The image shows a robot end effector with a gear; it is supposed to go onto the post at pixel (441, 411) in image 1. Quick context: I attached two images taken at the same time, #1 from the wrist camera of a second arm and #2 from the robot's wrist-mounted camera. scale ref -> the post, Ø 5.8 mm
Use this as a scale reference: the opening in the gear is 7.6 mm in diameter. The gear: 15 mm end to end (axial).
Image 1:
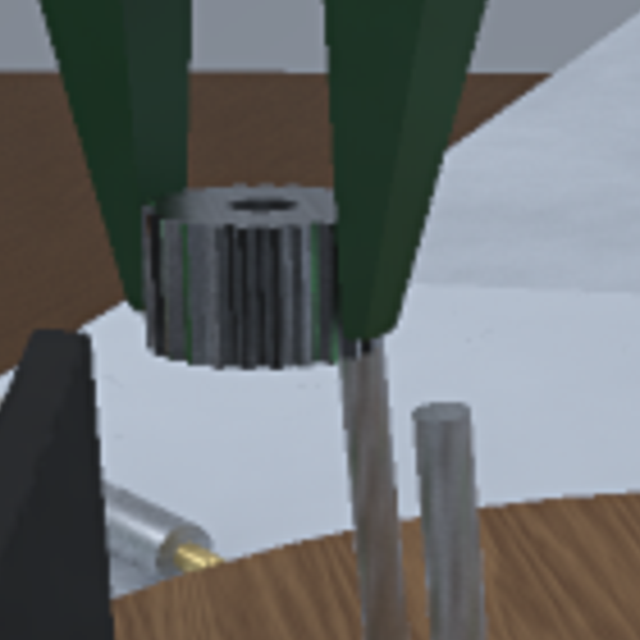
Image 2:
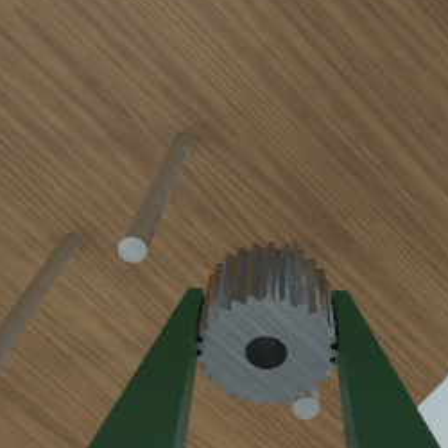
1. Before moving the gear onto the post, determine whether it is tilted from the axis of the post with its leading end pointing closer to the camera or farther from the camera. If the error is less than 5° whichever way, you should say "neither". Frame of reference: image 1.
neither
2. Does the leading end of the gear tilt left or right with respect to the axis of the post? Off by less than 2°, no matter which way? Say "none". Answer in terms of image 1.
Left
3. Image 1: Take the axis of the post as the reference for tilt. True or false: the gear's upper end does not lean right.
false
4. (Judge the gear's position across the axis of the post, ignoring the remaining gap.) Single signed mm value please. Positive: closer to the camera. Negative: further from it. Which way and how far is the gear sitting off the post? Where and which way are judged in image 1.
-23.3
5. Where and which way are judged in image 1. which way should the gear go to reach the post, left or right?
right
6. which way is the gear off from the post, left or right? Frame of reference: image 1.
left
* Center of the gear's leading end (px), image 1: (266, 341)
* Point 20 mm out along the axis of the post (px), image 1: (426, 215)
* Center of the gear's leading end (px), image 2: (268, 294)
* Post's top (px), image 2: (132, 249)
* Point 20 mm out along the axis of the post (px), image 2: (102, 314)
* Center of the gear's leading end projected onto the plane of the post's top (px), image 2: (268, 290)
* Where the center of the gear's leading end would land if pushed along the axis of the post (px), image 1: (267, 354)
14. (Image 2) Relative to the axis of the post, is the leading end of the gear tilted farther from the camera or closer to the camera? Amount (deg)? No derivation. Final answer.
Closer, 6°
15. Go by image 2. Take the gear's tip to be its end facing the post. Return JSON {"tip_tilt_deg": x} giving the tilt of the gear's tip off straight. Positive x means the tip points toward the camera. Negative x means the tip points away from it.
{"tip_tilt_deg": 6}
